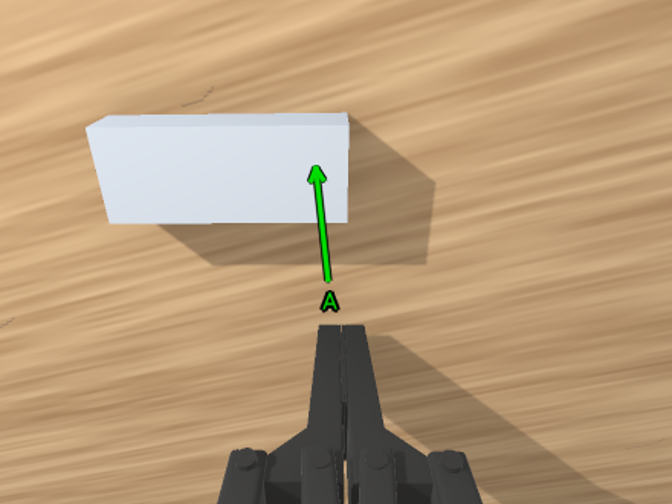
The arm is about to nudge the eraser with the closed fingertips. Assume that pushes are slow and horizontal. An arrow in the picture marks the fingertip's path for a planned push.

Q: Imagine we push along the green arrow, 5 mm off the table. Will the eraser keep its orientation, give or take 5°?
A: No.
